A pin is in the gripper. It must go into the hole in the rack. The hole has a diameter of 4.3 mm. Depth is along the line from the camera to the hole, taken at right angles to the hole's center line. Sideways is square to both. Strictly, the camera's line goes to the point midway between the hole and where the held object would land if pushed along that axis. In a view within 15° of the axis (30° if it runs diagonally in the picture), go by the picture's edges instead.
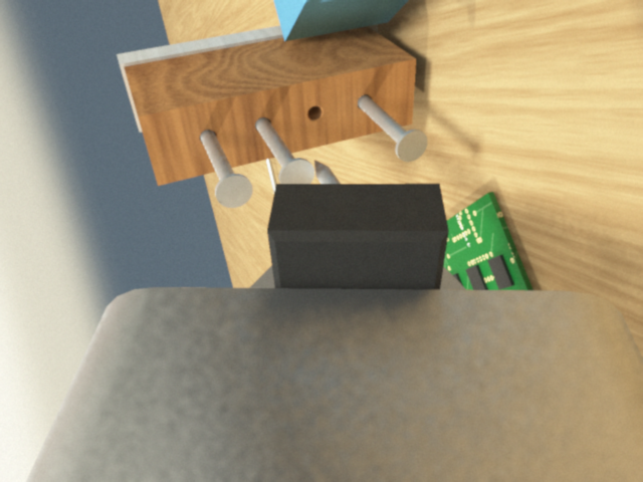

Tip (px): (315, 160)
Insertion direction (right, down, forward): [-0.37, -0.57, 0.73]
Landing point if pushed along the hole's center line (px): (288, 126)
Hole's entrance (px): (315, 113)
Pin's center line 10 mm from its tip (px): (329, 181)
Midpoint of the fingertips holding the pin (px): (357, 220)
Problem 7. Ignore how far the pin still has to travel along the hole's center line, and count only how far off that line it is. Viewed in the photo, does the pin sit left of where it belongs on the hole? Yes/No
Yes
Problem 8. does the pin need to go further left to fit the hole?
no
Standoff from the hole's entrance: 20.7 mm
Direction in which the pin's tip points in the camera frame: [-0.35, -0.58, 0.74]
